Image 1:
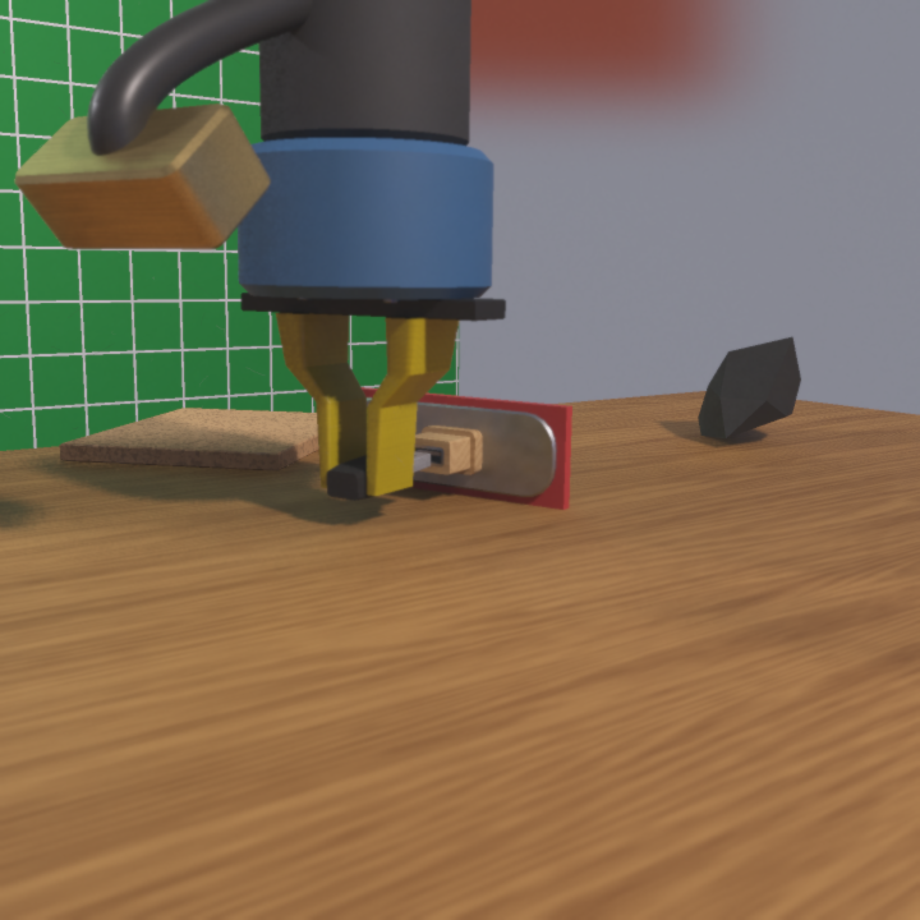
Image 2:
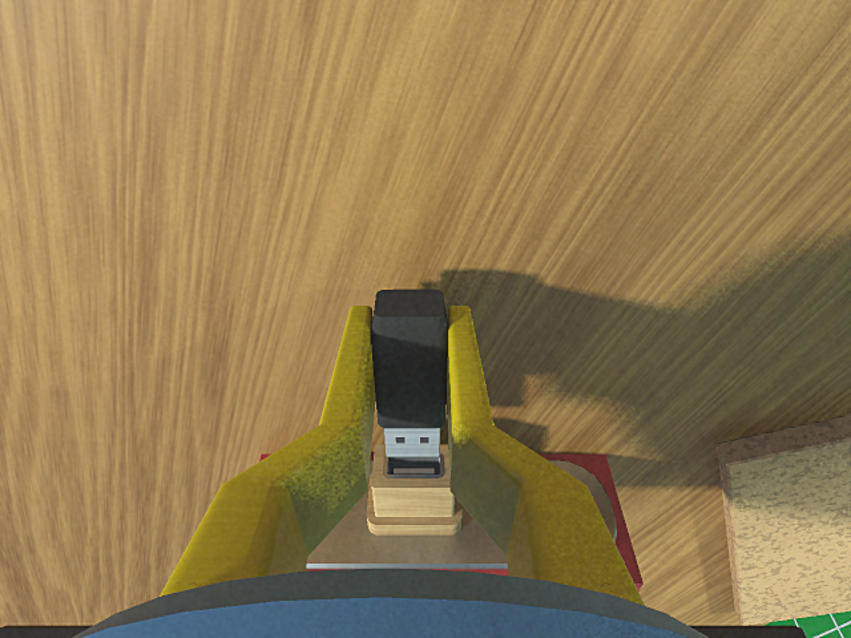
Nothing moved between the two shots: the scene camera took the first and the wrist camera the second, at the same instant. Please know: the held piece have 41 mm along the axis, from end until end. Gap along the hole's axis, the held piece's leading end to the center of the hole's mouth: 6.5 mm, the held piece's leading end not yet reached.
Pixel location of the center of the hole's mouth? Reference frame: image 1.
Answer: (427, 455)
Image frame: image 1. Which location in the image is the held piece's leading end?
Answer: (416, 458)
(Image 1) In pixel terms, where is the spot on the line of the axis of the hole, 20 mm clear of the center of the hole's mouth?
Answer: (392, 463)
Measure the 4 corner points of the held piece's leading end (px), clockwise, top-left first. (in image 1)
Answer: (402, 449), (430, 453), (431, 466), (402, 462)
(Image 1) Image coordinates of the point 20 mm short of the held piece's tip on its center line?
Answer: (381, 470)
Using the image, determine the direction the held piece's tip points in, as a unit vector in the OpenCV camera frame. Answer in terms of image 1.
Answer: [0.54, -0.21, 0.81]
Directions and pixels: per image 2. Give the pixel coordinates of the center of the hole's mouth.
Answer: (413, 465)
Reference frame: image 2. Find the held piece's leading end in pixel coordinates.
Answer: (413, 449)
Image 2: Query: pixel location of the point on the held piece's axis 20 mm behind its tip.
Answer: (411, 385)
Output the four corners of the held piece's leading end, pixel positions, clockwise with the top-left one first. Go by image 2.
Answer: (387, 441), (439, 441), (439, 457), (386, 457)
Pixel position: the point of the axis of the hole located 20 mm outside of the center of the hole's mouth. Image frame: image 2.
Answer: (412, 410)
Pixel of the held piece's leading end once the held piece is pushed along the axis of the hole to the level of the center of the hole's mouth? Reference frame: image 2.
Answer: (413, 465)
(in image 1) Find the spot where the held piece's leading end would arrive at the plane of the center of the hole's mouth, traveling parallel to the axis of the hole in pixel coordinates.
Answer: (427, 455)
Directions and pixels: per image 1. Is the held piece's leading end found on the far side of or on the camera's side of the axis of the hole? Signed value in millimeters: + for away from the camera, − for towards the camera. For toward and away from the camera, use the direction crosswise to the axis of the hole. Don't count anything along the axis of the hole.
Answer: 0
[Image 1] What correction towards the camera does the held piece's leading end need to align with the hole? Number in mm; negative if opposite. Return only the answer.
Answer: 0
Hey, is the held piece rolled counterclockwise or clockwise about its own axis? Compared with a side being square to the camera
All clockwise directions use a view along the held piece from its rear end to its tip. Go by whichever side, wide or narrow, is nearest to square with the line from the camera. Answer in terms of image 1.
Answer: Clockwise
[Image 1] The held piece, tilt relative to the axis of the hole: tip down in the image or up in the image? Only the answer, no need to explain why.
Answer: Up
